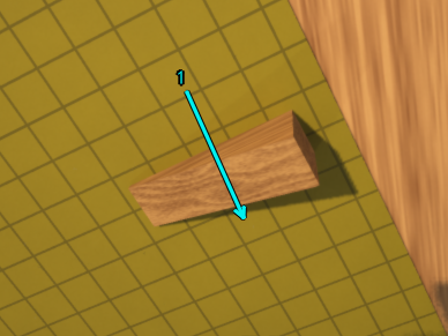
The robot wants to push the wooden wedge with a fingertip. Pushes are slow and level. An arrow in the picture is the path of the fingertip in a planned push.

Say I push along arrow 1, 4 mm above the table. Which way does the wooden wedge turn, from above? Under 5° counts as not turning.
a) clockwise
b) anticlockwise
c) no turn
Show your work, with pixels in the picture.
The push goes from (186, 92) to (243, 217).
In the picture, it goes mostly down.
The center of mass is at (241, 169). Projected to the push's height, it's at (242, 162).
The push's line passes left of the center of mass.
Pushing down, left of the center of mass, turns it counterclockwise.
Answer: b
